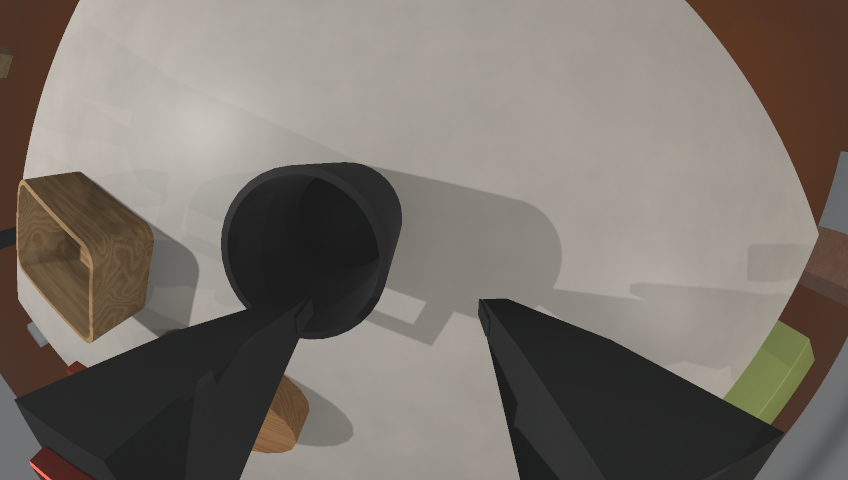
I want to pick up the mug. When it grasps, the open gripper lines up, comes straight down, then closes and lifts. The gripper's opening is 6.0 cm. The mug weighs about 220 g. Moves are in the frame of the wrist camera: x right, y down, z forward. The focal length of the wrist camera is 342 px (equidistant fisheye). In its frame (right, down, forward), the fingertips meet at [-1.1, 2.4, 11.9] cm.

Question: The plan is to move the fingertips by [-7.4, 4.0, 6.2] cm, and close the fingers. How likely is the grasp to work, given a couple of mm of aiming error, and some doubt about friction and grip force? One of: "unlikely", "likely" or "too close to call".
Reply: unlikely

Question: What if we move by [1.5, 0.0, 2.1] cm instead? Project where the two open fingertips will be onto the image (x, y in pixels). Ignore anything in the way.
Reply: [361, 297] and [504, 296]

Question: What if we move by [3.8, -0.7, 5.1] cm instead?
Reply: [418, 273] and [534, 272]

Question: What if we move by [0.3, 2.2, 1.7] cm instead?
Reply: [334, 349] and [477, 350]

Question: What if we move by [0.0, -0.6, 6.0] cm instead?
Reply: [347, 273] and [460, 273]
